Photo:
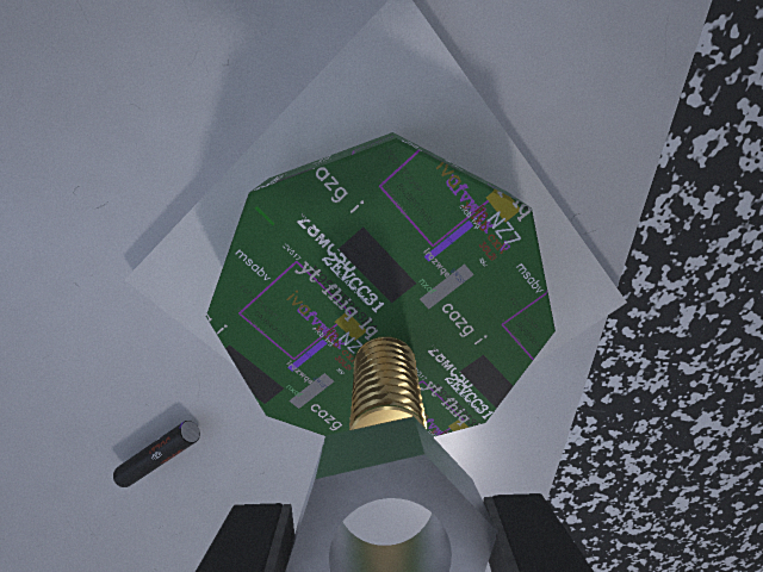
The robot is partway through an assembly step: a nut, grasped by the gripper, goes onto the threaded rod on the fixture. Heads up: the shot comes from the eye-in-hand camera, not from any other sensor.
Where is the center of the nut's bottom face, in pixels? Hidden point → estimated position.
(385, 498)

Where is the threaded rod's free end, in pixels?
(388, 438)

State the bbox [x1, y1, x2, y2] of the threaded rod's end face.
[351, 409, 424, 464]

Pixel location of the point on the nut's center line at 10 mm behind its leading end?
(388, 529)

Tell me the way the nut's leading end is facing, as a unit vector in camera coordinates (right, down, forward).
[-0.03, -0.06, 1.00]

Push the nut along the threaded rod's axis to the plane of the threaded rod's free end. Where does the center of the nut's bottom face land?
(384, 436)

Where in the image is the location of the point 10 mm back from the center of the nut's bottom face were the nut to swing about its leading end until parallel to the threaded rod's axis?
(387, 546)

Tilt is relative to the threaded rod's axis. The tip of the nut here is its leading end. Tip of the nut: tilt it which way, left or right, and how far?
2° to the right

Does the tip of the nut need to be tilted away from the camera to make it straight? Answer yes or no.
no

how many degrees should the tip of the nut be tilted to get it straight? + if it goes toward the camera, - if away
+21°

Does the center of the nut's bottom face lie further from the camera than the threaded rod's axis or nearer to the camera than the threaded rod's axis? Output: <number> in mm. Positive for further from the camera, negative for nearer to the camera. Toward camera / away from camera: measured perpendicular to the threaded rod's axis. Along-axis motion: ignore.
-1
